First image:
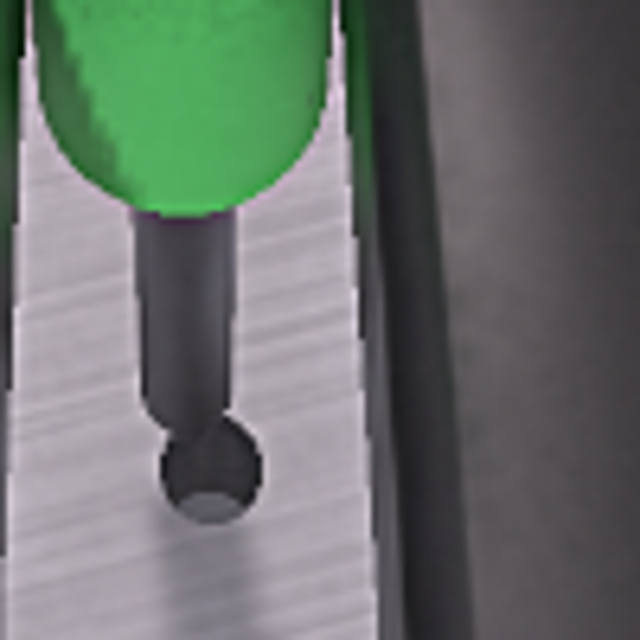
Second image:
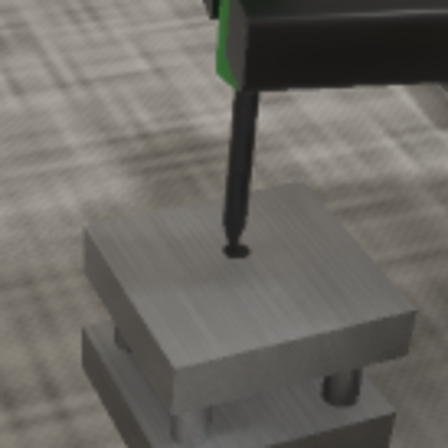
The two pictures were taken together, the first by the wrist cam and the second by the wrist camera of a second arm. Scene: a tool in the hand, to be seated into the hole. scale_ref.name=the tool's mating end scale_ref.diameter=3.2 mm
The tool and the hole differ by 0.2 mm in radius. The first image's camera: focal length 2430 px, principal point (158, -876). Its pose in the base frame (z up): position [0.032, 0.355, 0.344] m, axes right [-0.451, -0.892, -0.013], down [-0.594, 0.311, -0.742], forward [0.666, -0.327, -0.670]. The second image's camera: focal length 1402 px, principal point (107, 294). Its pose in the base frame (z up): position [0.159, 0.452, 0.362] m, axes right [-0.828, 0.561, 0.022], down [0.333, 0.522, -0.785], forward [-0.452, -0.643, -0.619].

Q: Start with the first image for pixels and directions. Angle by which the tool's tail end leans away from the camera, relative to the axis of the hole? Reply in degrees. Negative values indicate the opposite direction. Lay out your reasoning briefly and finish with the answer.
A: Lower end at (187, 438)
20 mm back along its center line: (184, 182)
If it were straight, that would be at (184, 182)
The difference has a component of 0.0 px away from the camera
At about 33.51 px/mm, that's 0.0 / 33.51 = 0.0 mm
Its tail end leans asin(0.0 / 20) = 0° that way
Answer: 0
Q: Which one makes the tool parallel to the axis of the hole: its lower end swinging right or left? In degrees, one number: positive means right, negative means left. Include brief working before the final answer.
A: Lower end at (187, 438)
20 mm back along its center line: (184, 182)
If it were straight, that would be at (184, 182)
The difference has a component of 0.0 px right
At about 33.75 px/mm, that's 0.0 / 33.75 = 0.0 mm
Its tail end leans asin(0.0 / 20) = 0° that way
Answer: 0
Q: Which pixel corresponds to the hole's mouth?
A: (211, 468)
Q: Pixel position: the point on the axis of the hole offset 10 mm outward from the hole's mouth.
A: (211, 353)
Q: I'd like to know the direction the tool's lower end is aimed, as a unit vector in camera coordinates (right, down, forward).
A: [0.01, 0.74, 0.67]
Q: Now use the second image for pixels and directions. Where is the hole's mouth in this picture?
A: (236, 250)
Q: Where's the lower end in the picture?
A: (231, 251)
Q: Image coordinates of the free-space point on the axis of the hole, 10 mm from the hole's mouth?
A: (242, 187)
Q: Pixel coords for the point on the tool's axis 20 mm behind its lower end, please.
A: (244, 120)
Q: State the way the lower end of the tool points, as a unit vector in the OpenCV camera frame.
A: [-0.02, 0.79, 0.62]
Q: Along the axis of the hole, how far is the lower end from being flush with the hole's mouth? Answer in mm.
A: 0.5 mm
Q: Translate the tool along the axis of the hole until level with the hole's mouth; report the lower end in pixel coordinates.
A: (231, 254)
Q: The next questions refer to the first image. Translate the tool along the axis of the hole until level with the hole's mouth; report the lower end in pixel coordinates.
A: (187, 443)
